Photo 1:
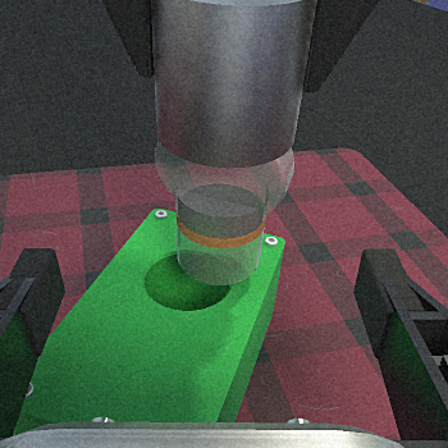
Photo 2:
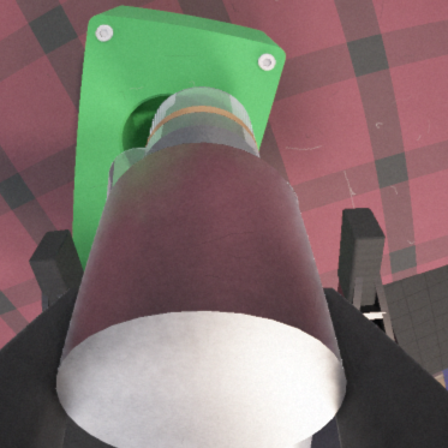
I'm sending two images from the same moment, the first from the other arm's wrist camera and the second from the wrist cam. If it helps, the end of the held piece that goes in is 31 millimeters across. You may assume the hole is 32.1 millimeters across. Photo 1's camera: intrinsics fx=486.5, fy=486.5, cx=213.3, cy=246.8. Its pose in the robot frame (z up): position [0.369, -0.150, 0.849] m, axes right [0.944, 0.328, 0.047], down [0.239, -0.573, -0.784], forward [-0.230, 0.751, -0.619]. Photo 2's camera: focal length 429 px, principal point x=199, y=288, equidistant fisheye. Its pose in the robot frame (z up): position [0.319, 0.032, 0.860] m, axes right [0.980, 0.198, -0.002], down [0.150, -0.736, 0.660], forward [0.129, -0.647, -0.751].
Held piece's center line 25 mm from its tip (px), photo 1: x=221, y=203
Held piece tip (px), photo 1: x=218, y=257
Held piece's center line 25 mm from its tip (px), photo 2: x=201, y=170
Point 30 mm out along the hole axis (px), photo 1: x=188, y=212
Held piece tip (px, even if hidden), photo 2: x=201, y=131
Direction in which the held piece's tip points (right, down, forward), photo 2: [0.00, -0.70, 0.71]
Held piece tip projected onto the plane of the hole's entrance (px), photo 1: x=217, y=271
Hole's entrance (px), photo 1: x=187, y=278
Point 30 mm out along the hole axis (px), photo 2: x=162, y=183
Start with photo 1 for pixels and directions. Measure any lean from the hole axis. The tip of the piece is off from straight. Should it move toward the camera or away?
toward
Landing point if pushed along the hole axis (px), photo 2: x=201, y=124
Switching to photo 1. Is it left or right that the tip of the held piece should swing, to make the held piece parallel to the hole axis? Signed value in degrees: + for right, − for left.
-1
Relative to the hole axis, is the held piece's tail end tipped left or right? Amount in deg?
1 degree left
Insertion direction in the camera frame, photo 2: [0.00, -0.66, 0.75]
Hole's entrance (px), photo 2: x=169, y=142
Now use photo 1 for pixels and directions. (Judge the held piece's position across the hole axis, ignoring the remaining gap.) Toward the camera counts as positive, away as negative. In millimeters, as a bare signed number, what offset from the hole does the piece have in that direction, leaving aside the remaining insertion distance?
-4.8
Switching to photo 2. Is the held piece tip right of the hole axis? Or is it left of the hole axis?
Right
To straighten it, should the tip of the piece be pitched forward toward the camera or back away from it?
The tip should be pitched back away from the camera.
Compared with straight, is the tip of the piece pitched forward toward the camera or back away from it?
The tip is pitched forward toward the camera.
